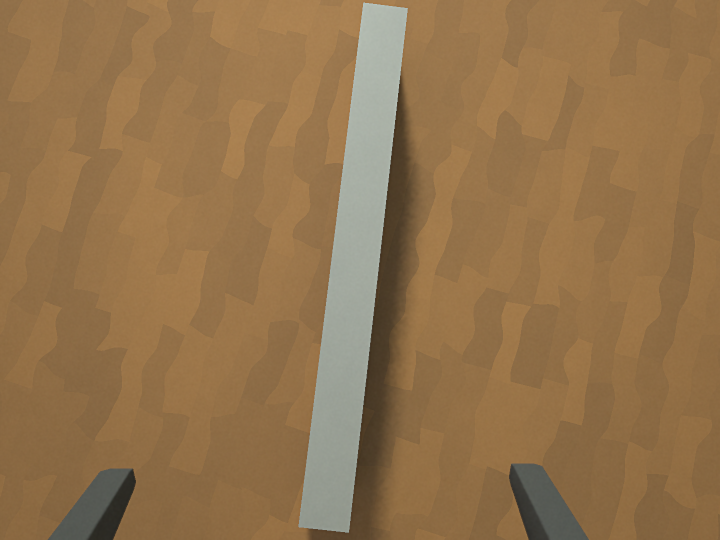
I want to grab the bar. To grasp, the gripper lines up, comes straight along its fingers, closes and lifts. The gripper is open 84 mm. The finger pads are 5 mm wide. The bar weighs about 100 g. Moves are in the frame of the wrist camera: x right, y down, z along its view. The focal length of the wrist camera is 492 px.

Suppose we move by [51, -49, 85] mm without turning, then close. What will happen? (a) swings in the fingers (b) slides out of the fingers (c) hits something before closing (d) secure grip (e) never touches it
c

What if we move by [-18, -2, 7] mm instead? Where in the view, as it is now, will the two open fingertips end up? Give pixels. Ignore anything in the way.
[74, 454] and [428, 450]
